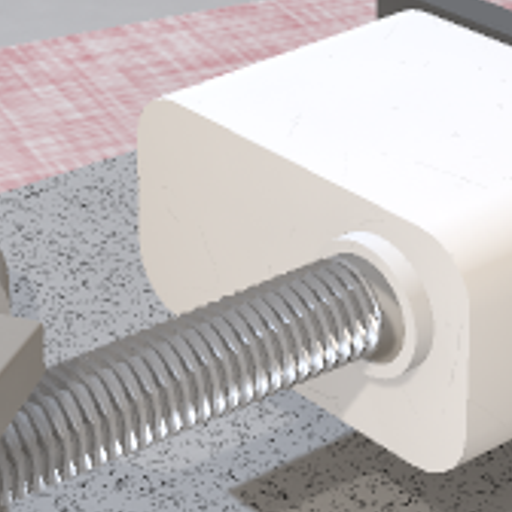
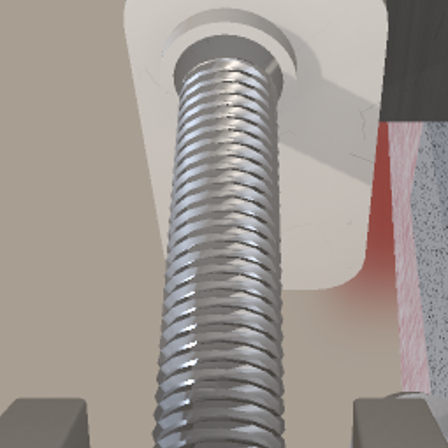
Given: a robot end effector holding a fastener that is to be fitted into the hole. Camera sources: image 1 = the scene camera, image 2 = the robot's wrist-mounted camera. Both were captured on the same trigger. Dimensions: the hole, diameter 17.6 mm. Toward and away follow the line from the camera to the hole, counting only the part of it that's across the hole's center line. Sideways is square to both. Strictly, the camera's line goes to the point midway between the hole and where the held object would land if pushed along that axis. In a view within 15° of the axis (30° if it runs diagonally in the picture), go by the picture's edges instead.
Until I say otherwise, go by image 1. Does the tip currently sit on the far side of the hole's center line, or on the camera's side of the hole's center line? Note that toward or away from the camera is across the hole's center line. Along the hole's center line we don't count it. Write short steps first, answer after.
Image 1: tip at (350, 304), hole at (361, 308)
Image 2: tip at (228, 93), hole at (228, 81)
Let g be the gap along the axis, d the offset away from image 1's camera, and s the offset downward in image 1
s ≈ -1.2 mm
In image 1 it looks 1.3 mm out along the axis: 0.79 g + 0.61 d = 1.3
In image 2 it looks 0.1 mm across the axis (right is positive): 0.73 d + 0.69 s = 0.1
Solving: g = 0.7 mm, d = 1.3 mm
Final answer: Far side
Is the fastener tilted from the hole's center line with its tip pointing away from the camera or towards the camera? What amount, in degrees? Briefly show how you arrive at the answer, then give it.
Tip at (350, 304)
50 mm back along its center line: (75, 415)
If it were straight, that would be at (87, 417)
The difference has a component of 10.9 px away from the camera
At about 3.54 px/mm, that's 10.9 / 3.54 = 3.1 mm
Its rear end leans asin(3.1 / 50) = 4° that way, so its tip points towards the camera
Final answer: 4° towards
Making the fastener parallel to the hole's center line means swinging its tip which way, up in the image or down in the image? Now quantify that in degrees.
1° up
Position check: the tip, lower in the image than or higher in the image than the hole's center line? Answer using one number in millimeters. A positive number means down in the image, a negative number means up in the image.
-1.2
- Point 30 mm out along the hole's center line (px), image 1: (208, 374)
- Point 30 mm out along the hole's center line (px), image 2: (218, 217)
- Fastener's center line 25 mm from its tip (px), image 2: (225, 210)
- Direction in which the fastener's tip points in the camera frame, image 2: [-0.03, -0.81, 0.58]
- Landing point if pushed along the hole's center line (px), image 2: (228, 90)
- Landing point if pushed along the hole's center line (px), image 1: (353, 303)
